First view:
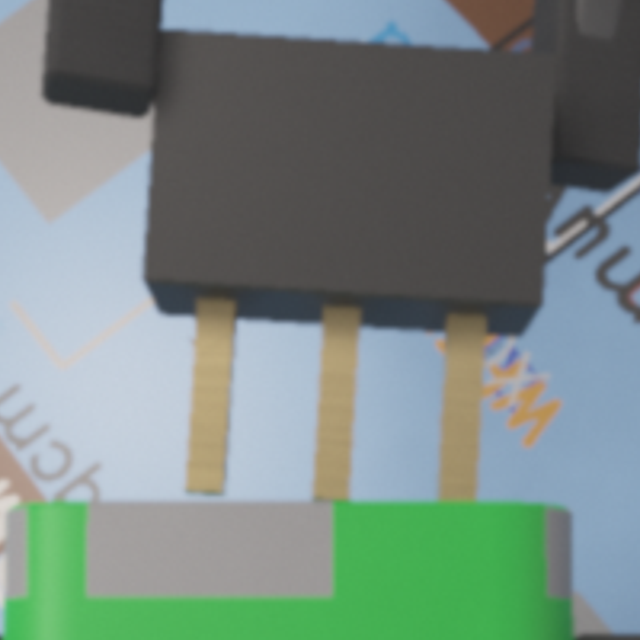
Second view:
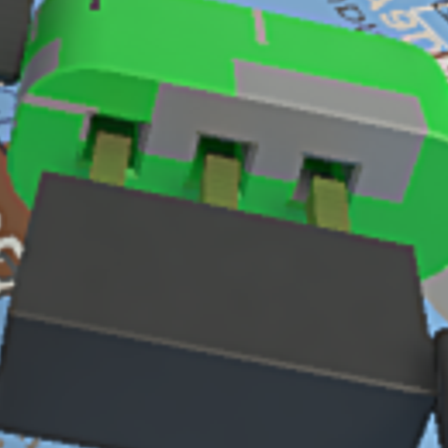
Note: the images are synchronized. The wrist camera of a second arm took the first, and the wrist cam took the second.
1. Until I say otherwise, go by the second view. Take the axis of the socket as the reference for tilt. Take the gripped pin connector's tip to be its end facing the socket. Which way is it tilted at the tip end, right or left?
right
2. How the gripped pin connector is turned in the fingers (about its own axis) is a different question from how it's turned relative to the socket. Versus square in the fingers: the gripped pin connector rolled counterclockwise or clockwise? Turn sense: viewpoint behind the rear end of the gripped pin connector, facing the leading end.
Clockwise
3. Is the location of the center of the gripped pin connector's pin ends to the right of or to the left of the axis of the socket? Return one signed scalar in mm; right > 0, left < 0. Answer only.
-0.1
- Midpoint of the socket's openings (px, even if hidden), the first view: [330, 510]
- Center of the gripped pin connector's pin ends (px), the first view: [330, 500]
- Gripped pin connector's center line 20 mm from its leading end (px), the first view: [343, 295]
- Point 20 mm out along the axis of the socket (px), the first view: [330, 303]
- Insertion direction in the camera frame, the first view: [0.00, 1.00, -0.07]
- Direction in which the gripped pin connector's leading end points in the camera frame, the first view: [-0.06, 1.00, -0.07]
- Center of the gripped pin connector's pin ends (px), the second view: [219, 171]
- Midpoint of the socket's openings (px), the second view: [219, 165]
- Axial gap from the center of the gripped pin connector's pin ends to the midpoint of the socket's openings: 1.0 mm
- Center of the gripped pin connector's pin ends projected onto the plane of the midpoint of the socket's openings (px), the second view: [218, 167]
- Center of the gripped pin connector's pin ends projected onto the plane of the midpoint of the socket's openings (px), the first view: [330, 510]
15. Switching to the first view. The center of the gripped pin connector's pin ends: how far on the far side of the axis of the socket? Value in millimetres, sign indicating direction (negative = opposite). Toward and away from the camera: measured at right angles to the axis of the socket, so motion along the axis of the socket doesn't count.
0.3
